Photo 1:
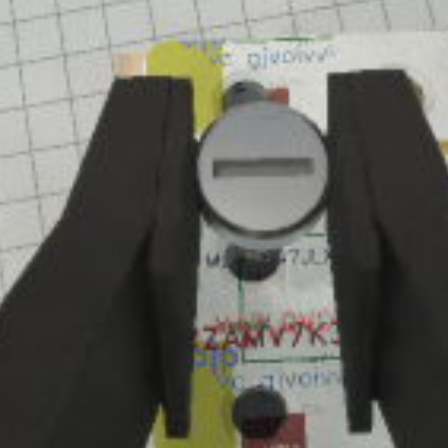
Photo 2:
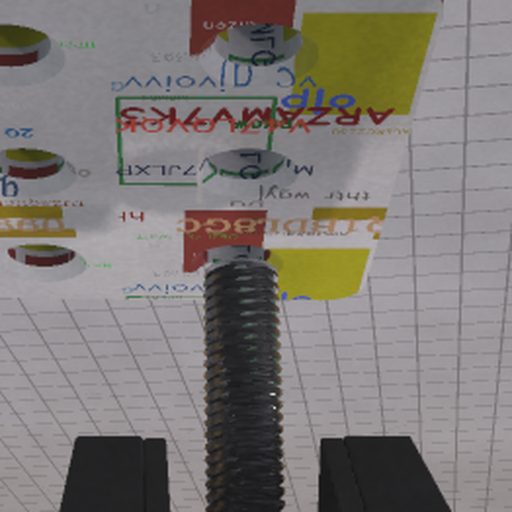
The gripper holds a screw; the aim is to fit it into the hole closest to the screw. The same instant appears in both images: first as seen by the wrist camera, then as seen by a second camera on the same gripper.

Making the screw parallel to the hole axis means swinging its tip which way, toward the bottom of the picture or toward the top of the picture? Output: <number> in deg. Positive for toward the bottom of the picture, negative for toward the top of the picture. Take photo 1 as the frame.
0.0
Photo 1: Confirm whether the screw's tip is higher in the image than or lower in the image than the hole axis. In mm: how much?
1.0 mm higher
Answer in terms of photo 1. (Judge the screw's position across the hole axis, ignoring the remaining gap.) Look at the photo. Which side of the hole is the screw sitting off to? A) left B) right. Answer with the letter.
B
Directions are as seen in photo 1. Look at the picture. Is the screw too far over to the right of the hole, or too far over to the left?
right
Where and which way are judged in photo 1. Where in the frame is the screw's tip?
(259, 234)
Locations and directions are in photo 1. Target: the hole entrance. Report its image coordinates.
(253, 254)
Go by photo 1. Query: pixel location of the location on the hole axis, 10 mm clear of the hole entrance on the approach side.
(253, 242)
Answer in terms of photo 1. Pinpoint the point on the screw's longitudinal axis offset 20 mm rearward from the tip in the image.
(260, 203)
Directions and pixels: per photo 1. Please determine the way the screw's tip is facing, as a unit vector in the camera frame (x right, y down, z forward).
[0.01, 0.34, 0.94]
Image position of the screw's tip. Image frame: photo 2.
(240, 272)
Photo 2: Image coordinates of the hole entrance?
(246, 173)
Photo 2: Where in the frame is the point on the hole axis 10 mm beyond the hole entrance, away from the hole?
(248, 257)
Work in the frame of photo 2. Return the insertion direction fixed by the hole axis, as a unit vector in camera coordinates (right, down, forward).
[0.03, -0.89, 0.45]
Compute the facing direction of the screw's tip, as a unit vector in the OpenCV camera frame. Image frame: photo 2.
[0.03, -0.89, 0.45]
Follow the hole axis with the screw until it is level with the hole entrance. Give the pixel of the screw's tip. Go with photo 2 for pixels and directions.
(238, 177)
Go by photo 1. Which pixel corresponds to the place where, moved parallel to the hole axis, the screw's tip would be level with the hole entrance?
(258, 247)
